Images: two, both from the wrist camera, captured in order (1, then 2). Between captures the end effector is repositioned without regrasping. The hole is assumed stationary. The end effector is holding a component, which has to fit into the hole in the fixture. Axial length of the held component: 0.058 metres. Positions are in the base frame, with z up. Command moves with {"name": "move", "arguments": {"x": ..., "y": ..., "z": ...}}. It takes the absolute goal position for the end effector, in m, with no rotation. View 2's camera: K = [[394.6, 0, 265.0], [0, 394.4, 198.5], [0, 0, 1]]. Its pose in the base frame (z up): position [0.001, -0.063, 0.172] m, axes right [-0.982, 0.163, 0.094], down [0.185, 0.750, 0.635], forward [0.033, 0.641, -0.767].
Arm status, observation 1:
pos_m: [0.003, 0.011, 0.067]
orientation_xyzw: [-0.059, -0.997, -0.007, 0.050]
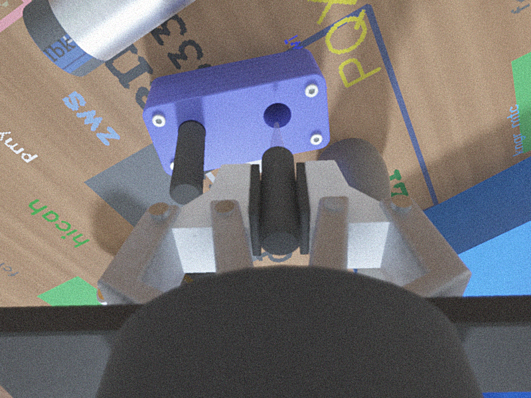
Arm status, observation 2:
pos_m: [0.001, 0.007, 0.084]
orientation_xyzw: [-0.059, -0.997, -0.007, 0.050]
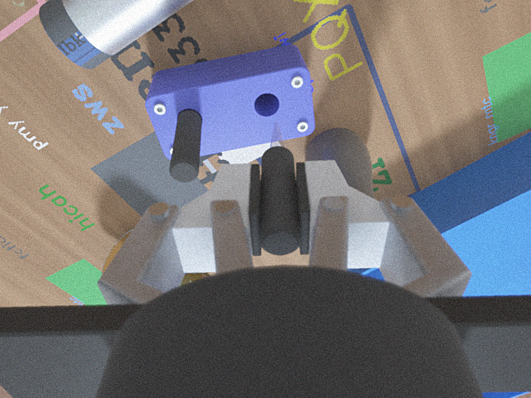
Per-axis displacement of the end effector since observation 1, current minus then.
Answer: [-0.002, -0.004, 0.017]
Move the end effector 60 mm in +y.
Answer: {"name": "move", "arguments": {"x": 0.001, "y": 0.067, "z": 0.084}}
